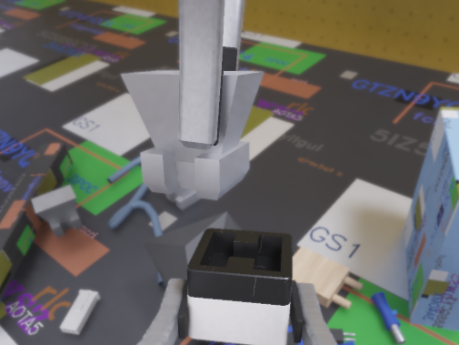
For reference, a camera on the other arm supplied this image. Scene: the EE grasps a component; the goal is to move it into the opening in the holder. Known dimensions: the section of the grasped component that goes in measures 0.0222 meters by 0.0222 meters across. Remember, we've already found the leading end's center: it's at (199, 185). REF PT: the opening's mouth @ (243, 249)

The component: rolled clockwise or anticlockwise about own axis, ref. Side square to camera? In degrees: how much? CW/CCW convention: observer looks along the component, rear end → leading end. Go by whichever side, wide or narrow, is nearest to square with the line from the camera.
27° clockwise
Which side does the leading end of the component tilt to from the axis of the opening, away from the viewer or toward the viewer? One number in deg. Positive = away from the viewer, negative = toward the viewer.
0
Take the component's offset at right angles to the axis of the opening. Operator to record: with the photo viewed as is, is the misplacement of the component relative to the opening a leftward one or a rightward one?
Leftward
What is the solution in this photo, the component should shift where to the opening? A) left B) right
B
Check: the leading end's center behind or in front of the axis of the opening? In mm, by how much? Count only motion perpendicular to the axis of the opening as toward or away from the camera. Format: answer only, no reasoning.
3 mm in front
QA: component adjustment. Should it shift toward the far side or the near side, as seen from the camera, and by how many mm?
Far side, 3 mm
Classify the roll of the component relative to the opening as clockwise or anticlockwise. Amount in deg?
14° clockwise
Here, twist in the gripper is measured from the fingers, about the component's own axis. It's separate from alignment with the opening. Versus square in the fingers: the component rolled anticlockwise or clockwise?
clockwise
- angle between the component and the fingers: 6°
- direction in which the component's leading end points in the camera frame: [0.01, 0.92, 0.39]
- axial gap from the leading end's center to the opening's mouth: 22 mm
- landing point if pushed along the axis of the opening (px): (200, 254)
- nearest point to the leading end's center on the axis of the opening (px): (246, 182)
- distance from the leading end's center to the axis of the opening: 14 mm
